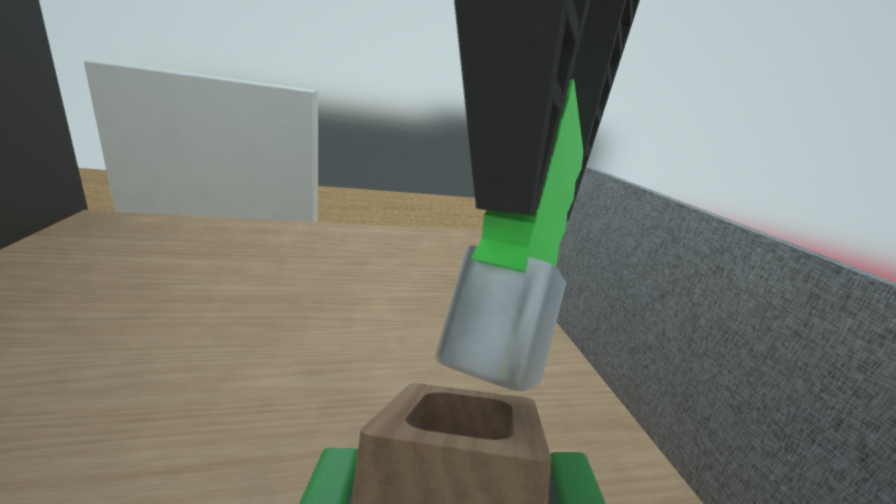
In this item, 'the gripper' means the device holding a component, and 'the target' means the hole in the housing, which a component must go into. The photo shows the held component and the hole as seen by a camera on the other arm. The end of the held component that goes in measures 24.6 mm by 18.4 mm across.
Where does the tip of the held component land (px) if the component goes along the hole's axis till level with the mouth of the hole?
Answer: (486, 410)

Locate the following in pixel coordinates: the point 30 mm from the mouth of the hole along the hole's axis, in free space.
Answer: (477, 259)

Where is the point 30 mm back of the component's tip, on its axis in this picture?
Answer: (527, 234)

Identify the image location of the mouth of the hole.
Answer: (463, 412)

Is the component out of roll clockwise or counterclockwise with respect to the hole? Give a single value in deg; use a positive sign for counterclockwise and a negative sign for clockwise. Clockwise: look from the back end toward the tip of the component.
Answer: -16

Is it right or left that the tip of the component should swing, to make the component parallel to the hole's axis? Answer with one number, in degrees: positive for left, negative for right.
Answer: -11

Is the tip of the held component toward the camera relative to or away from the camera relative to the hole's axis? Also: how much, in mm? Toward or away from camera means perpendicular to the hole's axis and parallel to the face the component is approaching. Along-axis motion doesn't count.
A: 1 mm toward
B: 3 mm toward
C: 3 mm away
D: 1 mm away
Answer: C

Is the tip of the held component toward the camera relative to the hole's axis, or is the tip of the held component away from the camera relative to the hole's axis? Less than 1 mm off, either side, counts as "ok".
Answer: Away

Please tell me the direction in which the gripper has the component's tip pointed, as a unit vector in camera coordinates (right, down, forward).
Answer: [-0.28, 0.95, -0.15]

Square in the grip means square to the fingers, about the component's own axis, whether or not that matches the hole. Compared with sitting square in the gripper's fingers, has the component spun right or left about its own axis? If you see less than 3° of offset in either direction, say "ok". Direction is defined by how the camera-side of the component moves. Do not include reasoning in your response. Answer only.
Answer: ok

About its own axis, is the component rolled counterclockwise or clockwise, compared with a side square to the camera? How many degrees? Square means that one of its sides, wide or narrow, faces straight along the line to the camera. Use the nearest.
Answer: Clockwise, 15°

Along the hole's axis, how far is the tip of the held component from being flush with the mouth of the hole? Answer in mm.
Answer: 7 mm

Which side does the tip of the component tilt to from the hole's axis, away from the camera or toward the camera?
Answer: Toward

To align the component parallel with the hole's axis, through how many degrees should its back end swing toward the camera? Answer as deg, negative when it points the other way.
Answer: 4

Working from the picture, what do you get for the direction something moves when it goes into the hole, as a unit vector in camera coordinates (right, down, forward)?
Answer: [-0.10, 0.99, -0.11]

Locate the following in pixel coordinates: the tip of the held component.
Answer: (489, 373)

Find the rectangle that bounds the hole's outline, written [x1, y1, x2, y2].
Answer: [398, 390, 515, 443]

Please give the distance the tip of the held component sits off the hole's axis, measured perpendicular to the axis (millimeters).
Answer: 5 mm
